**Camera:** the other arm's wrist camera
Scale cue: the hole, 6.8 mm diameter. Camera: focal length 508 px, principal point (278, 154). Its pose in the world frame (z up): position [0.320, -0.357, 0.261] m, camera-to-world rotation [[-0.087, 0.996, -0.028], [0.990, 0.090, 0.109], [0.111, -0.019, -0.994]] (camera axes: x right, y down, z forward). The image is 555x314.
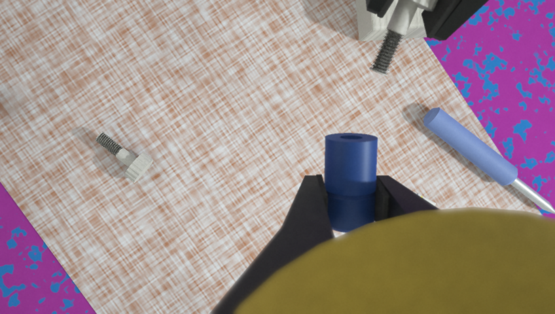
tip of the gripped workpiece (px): (378, 72)
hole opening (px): (351, 137)
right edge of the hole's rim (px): (362, 137)
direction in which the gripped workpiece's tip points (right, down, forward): [-0.36, 0.90, 0.26]
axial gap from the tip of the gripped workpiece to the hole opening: 19.1 mm
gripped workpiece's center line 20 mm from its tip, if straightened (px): (380, 1)
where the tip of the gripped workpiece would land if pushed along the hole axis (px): (375, 136)

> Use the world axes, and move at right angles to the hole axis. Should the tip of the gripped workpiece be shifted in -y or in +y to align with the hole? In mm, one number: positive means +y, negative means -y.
-7.6

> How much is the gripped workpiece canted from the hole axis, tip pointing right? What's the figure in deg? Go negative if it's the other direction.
-21

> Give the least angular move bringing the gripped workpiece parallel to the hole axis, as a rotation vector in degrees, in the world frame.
[5, -6, 20]

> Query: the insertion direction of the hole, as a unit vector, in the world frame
[0.97, 0.11, -0.23]

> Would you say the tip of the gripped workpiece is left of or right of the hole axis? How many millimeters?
right, 7.2 mm

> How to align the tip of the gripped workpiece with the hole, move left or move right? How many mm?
left, 7.2 mm
